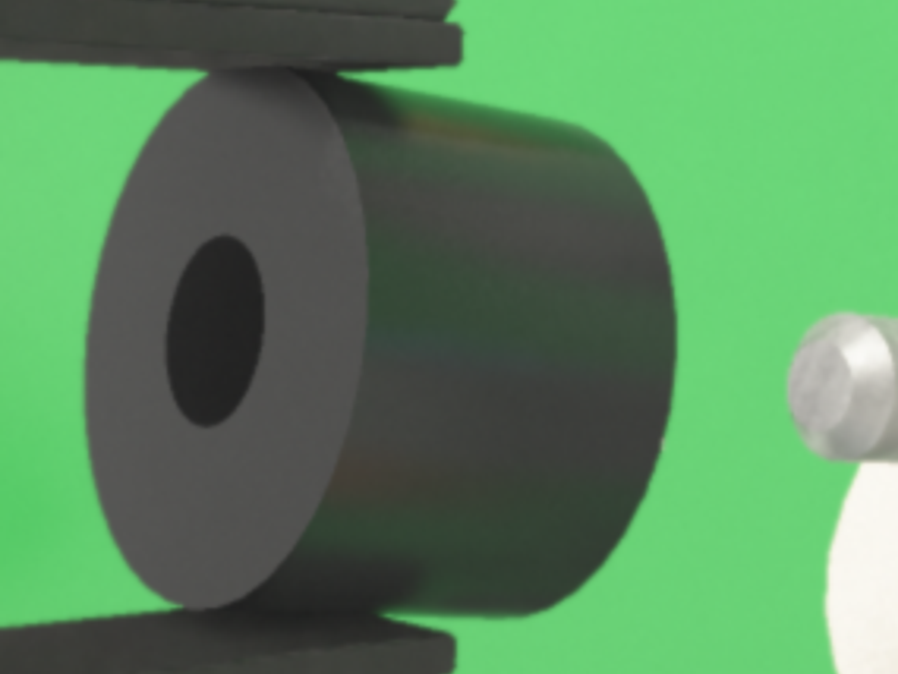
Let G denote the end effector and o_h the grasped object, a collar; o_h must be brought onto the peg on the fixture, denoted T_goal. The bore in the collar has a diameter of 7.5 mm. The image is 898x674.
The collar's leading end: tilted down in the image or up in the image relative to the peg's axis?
down
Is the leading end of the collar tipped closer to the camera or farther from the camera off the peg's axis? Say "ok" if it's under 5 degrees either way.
ok
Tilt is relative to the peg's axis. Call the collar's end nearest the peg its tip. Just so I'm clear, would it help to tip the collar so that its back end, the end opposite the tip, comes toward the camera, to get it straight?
Yes
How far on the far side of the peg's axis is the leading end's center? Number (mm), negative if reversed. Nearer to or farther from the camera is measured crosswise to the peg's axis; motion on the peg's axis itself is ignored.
0
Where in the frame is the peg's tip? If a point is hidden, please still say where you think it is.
[819, 385]
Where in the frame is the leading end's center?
[518, 366]
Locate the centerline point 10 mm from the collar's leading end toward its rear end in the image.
[319, 343]
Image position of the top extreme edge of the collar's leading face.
[543, 119]
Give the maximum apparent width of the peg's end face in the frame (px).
91 px
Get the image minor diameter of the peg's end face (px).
64 px
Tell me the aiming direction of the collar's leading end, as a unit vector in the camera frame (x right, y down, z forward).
[0.77, 0.13, 0.63]
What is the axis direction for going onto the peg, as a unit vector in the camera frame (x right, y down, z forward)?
[0.75, 0.09, 0.65]
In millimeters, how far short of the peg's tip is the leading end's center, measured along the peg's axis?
18 mm
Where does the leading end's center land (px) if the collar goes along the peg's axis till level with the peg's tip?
[818, 386]
